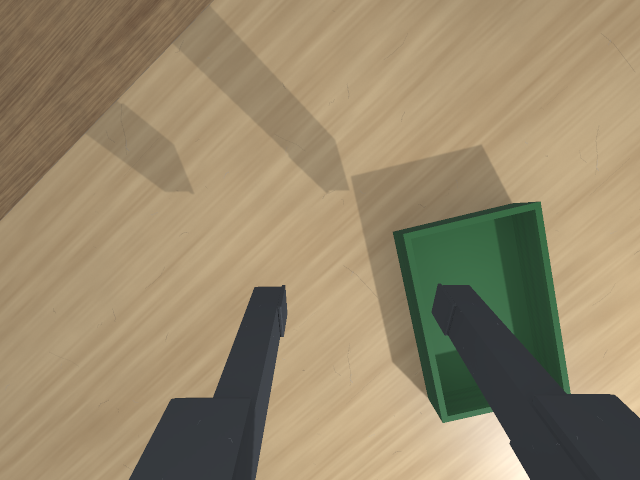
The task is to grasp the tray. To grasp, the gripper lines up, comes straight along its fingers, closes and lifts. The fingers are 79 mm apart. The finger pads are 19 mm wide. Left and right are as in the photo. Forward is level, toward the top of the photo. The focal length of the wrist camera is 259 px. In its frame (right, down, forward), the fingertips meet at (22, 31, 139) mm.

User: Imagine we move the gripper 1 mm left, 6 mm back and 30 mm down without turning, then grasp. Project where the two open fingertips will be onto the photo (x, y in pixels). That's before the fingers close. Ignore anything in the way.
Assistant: (290, 293) and (411, 292)

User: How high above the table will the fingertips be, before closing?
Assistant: 15 mm

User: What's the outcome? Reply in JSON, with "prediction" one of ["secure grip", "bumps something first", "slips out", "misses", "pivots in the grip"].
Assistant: {"prediction": "bumps something first"}
